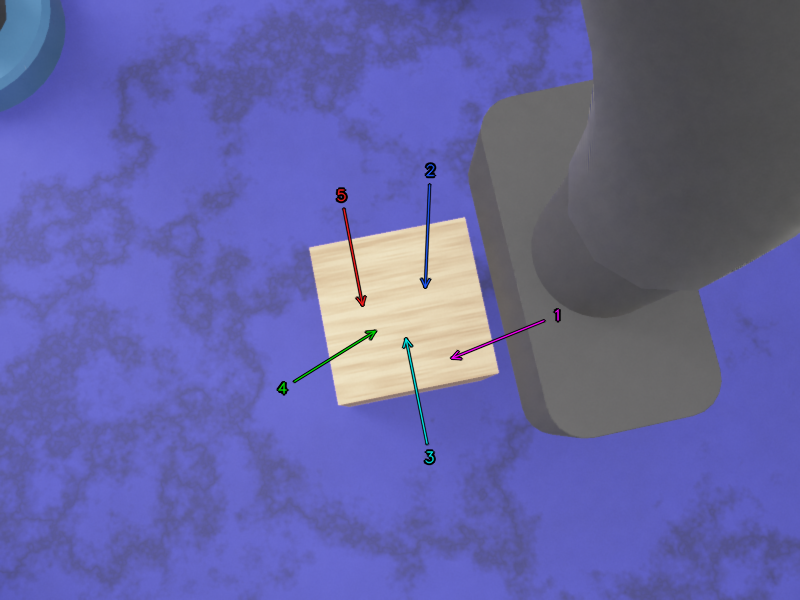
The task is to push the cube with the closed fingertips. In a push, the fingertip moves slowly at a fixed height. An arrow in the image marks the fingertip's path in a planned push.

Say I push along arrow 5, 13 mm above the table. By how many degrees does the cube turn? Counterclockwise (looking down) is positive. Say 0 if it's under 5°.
11
